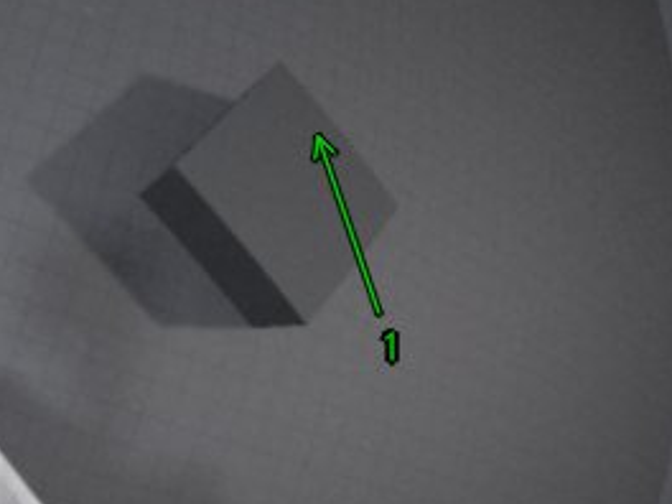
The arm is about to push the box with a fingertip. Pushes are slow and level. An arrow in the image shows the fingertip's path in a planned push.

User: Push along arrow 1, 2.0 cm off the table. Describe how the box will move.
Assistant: It slides, and turns counterclockwise by about 40° (seen from above).
